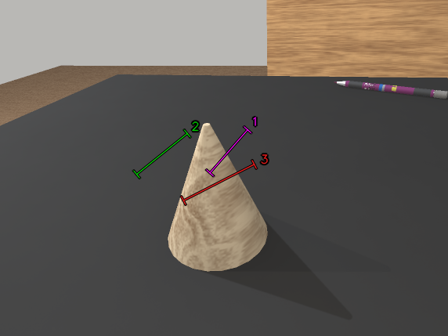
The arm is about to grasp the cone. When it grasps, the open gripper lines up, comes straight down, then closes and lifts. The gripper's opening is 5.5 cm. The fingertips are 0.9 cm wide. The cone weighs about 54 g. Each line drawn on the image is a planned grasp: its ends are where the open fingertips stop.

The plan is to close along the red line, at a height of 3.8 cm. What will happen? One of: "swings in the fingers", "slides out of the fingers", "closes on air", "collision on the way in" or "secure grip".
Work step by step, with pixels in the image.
Open fingertips: [183, 200] and [254, 164]
Way in: clear.
The fingers overlap it by 3.8 cm from their tips.
Width at the pads: 3.3 cm
Once gripped, the pads press on it about 20° from head-on.
Weight: about 54 g
Center of mass: [215, 206], 0.2 cm horizontally from the middle of where it's gripped
The pads can hold that.
Answer: secure grip
